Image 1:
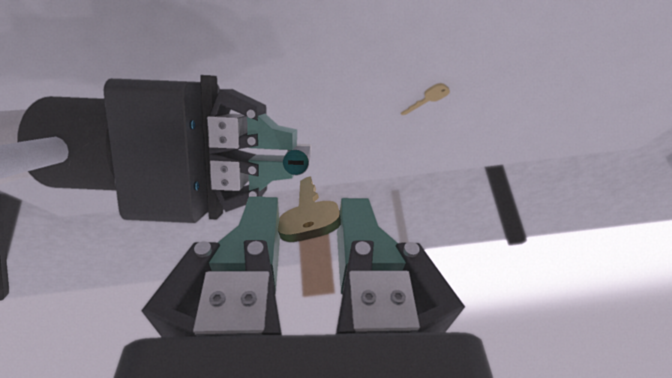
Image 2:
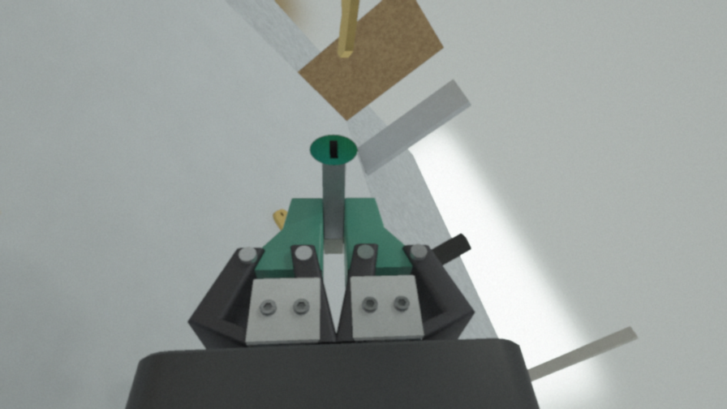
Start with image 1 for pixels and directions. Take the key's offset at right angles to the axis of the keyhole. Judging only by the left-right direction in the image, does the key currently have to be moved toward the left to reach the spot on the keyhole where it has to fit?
Yes

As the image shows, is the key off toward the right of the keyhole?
Yes

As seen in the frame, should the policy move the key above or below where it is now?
Above

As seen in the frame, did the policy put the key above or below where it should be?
Below

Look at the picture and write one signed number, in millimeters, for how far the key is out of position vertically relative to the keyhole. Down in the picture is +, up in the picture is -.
+2.8 mm

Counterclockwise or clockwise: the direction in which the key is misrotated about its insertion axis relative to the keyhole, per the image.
counterclockwise

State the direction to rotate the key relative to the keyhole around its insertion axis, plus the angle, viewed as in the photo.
clockwise, 15°

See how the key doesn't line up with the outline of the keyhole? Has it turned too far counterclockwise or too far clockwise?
counterclockwise

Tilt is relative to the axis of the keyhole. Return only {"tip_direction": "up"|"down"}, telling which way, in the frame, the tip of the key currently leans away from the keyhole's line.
{"tip_direction": "up"}

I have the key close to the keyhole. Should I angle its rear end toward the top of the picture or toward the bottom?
Top

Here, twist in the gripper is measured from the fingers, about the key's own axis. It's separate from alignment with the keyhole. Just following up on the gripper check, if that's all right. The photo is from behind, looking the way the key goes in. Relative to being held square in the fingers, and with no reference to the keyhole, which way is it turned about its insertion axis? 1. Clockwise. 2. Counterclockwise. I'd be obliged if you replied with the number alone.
2

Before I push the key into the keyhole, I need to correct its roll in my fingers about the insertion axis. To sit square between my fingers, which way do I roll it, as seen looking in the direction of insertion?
Clockwise

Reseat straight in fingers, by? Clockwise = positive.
+15°

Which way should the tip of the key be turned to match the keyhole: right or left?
Right

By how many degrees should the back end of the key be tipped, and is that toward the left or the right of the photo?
3°, toward the left.

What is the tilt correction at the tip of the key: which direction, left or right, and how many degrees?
Right, 3°
